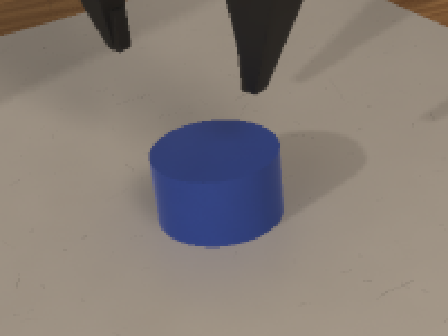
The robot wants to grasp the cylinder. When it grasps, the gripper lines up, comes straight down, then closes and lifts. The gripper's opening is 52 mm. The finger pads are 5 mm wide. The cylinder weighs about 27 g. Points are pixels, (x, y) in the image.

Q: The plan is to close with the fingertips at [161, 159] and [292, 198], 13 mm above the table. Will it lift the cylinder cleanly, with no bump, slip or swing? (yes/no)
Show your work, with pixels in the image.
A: Way in: clear.
The fingers overlap it by 10 mm from their tips.
Width at the pads: 40 mm
Once gripped, the pads press on it head-on.
Weight: about 27 g
Center of mass: [218, 181], 1 mm horizontally from the middle of where it's gripped
The pads can hold that.
Answer: yes
